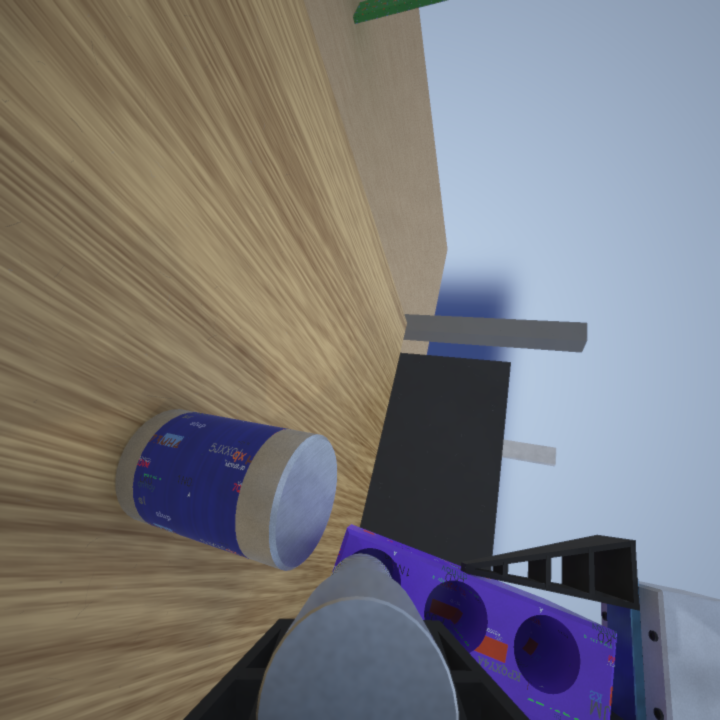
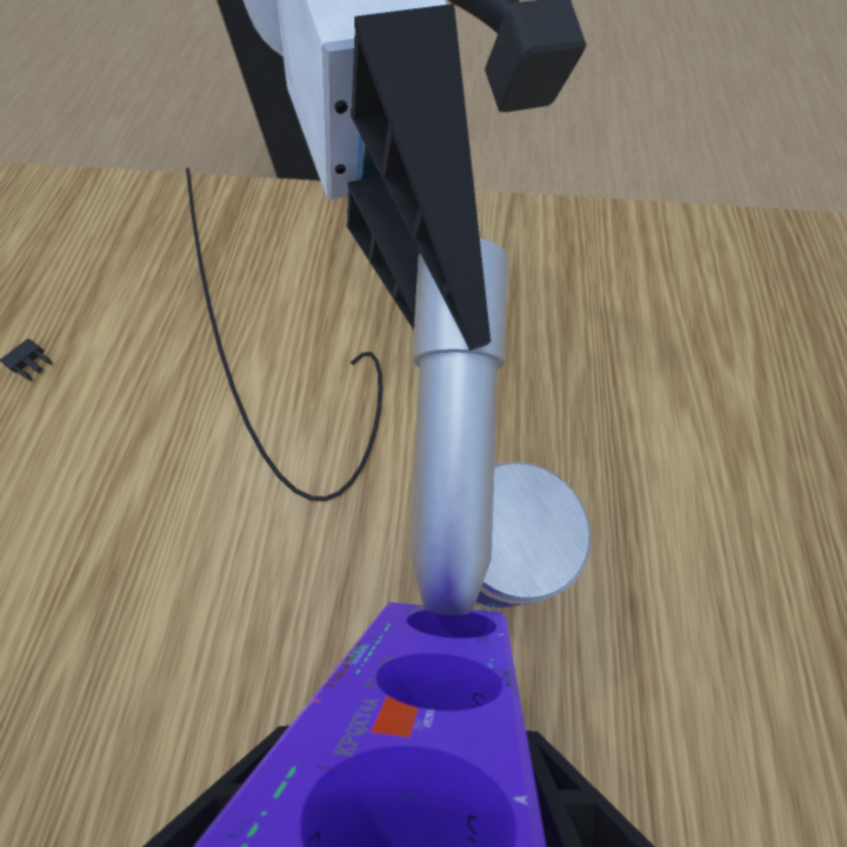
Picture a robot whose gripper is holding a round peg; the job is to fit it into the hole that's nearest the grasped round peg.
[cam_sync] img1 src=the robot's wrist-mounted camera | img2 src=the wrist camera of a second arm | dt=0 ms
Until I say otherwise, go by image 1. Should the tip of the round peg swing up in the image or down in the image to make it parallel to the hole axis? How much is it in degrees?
0 deg
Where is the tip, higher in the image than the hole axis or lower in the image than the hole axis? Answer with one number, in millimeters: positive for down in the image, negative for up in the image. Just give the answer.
0
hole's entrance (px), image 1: (370, 582)
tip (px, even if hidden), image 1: (361, 583)
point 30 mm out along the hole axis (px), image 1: (371, 592)
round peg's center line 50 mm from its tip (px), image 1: (360, 604)
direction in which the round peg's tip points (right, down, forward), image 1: [0.01, 0.37, 0.93]
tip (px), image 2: (448, 607)
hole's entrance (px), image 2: (451, 622)
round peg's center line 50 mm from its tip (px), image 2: (453, 476)
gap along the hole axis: 4 mm
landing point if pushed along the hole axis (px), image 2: (447, 617)
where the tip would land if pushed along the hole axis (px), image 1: (361, 582)
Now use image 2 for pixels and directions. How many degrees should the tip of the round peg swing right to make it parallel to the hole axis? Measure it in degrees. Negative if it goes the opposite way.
0
